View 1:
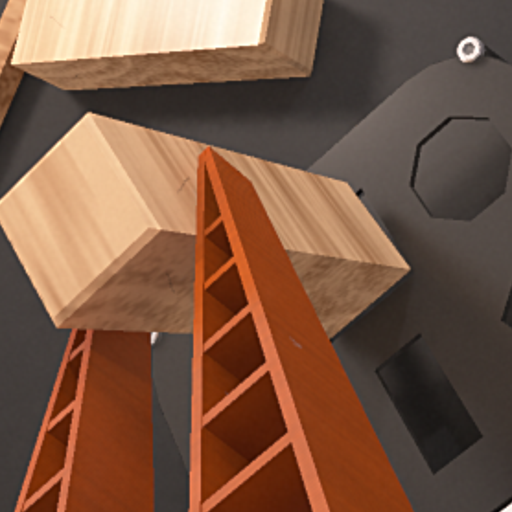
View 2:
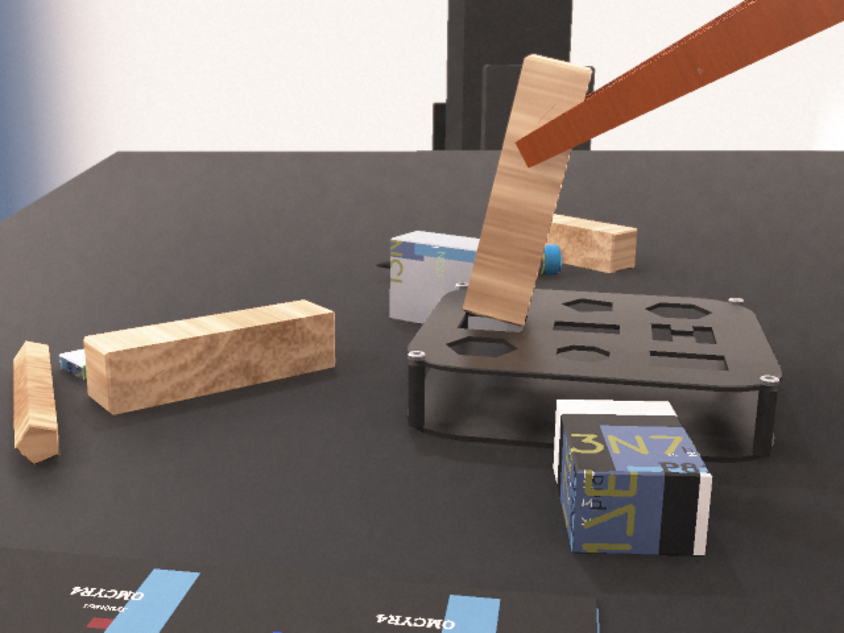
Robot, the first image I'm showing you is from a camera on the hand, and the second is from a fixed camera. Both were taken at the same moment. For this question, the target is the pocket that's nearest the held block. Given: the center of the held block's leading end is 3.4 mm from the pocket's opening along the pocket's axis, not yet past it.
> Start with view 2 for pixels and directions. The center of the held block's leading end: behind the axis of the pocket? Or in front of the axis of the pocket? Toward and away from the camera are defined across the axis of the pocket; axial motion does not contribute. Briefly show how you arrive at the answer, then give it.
View 2: tip at (495, 311), pocket at (493, 321)
View 1: tip at (340, 260), pocket at (345, 264)
Let g be the gap along the axis, d the offset away from view 2's camera, and s the offset to the right in view 2
s ≈ 0.7 mm
In view 2 it looks 3.4 mm out along the axis: 0.96 g + 0.27 d = 3.4
In view 1 it looks -0.3 mm across the axis (down is positive): -0.91 d + 0.42 s = -0.3
Solving: g = 3.4 mm, d = 0.7 mm
Answer: behind
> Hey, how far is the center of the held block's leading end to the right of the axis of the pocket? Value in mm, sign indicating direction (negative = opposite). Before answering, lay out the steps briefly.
Tip at (495, 311), pocket at (493, 321)
Gap along the axis ≈ 3.4 mm
Pushed straight in, it lands at (495, 321)
Its miss has a component of 2.0 px to the right
Scale that way ≈ 2.96 px/mm
Offset = 2.0 / 2.96 = 0.7 mm
Answer: 0.7
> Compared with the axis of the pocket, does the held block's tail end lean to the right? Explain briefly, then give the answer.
Tip at (495, 311)
50 mm back along its center line: (532, 167)
If it were straight, that would be at (500, 163)
The difference has a component of 32.5 px to the right
At about 3.1 px/mm, that's 32.5 / 3.1 = 10.5 mm
Its tail end leans asin(10.5 / 50) = 12° that way, so its tip points to the left
Answer: yes
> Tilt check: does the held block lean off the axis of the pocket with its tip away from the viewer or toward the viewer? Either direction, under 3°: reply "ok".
ok
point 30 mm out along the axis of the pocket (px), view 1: (253, 224)
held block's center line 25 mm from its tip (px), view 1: (277, 250)
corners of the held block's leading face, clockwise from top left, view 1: (279, 252), (348, 190), (405, 268), (332, 331)
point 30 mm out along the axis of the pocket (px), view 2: (496, 234)
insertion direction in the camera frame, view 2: [-0.01, 0.96, 0.27]
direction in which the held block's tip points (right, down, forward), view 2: [-0.22, 0.93, 0.31]
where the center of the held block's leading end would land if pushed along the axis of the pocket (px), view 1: (350, 264)
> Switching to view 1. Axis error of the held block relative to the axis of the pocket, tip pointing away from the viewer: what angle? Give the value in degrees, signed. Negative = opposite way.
10
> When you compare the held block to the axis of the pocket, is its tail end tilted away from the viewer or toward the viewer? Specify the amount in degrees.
10° toward
